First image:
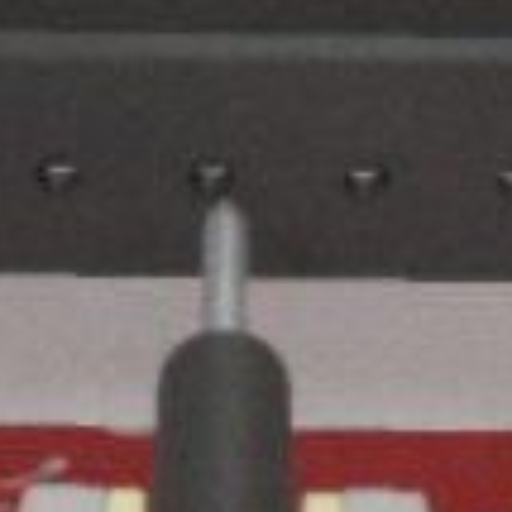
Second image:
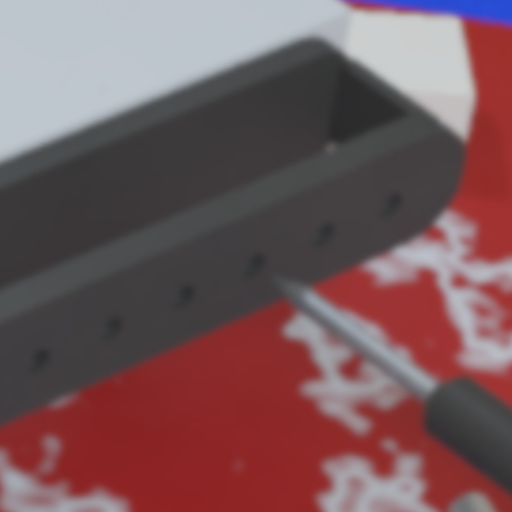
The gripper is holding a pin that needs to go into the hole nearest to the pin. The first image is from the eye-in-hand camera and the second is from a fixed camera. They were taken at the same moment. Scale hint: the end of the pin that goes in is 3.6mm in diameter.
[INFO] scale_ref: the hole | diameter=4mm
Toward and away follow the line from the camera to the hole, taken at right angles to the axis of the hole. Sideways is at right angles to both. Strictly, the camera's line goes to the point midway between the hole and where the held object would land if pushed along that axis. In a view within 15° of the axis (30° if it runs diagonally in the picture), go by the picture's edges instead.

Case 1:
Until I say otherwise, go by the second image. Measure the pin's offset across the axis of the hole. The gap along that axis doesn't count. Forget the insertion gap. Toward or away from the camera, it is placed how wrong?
Too far away from the camera
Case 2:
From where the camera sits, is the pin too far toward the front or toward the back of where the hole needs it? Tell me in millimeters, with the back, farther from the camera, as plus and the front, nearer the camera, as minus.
+1 mm
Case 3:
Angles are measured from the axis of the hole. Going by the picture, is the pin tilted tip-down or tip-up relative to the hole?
tip-down
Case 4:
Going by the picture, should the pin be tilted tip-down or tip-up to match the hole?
tip-up
